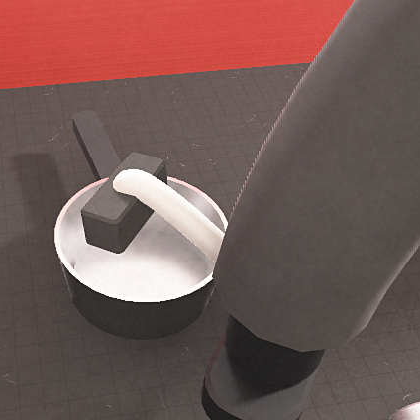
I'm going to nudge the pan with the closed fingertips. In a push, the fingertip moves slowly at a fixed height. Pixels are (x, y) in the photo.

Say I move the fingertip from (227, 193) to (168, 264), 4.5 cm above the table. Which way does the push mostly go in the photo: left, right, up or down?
down

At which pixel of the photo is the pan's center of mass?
(138, 256)

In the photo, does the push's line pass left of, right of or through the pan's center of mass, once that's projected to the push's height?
Right of it

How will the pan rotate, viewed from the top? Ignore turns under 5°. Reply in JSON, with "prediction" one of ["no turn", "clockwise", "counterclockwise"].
{"prediction": "clockwise"}
